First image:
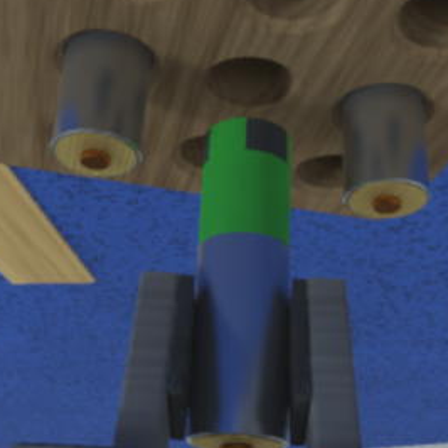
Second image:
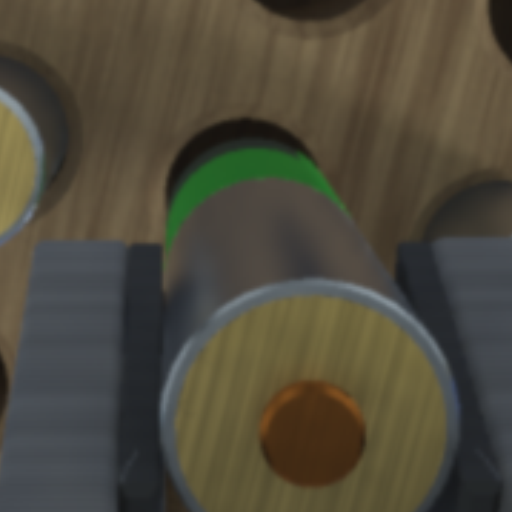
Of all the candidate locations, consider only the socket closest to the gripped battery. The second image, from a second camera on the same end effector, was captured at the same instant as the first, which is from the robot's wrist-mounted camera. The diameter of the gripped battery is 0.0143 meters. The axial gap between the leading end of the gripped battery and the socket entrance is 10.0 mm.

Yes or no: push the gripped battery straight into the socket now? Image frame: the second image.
Yes. It's lined up and straight, so push it straight in.
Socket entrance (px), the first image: (249, 89)
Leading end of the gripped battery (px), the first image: (247, 139)
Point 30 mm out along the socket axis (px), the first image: (243, 248)
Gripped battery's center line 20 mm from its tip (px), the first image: (243, 249)
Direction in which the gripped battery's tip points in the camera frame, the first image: [0.05, -0.90, 0.43]
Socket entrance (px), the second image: (245, 200)
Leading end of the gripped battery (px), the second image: (251, 221)
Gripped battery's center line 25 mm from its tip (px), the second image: (272, 296)
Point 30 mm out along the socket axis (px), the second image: (267, 278)
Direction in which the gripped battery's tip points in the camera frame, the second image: [0.00, -0.11, 0.99]
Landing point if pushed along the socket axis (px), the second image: (245, 200)
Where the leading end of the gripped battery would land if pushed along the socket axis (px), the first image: (249, 89)
